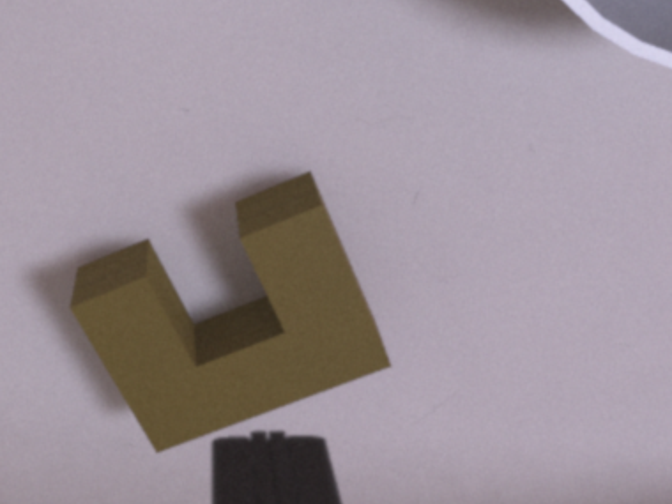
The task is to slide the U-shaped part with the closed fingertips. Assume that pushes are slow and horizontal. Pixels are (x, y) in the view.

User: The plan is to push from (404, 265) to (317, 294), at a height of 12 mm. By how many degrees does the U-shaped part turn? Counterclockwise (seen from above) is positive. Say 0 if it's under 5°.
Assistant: 0
